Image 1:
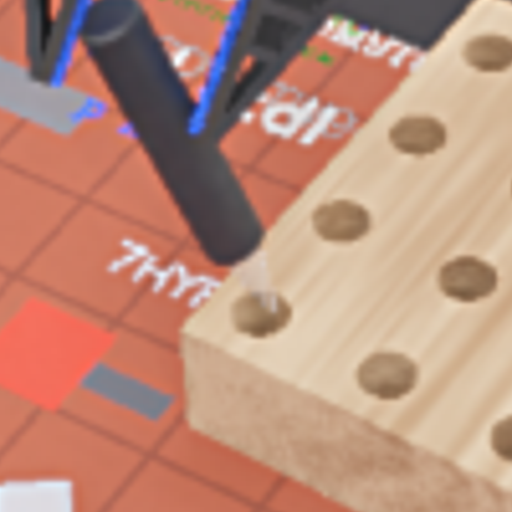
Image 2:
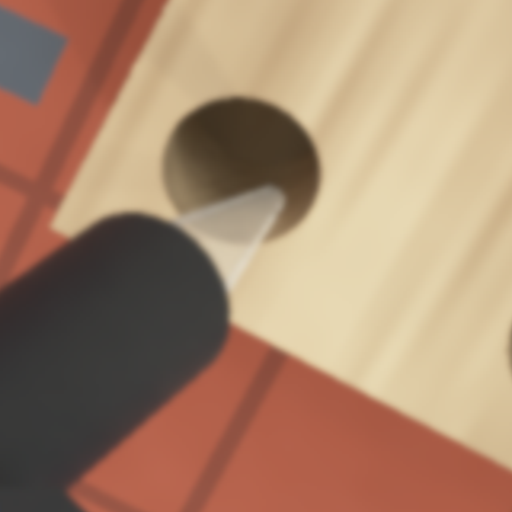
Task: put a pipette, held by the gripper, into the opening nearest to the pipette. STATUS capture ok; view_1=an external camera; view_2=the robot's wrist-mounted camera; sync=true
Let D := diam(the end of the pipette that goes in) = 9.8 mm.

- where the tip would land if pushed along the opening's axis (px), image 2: [276, 185]
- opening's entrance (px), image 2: [240, 171]
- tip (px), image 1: [273, 309]
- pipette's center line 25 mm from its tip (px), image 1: [229, 232]
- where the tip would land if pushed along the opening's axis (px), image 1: [273, 318]
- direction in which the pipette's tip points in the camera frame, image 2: [0.60, -0.30, 0.74]
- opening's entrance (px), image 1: [260, 313]
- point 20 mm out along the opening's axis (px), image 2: [211, 258]

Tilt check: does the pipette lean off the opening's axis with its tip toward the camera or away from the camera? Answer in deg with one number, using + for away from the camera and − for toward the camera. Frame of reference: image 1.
-1
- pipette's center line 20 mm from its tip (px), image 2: [161, 286]
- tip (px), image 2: [273, 197]

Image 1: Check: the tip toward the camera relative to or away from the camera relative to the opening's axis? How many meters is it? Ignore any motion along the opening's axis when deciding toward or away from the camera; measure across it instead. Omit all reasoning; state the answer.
toward, 0.0016 m

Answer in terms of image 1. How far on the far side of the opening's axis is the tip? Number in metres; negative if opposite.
-0.0016
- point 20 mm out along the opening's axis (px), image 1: [257, 249]

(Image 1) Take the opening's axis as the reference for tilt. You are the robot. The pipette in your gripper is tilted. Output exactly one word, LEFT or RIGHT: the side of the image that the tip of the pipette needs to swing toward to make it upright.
LEFT

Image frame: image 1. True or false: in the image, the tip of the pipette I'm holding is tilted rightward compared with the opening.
True
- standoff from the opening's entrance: 0.0030 m
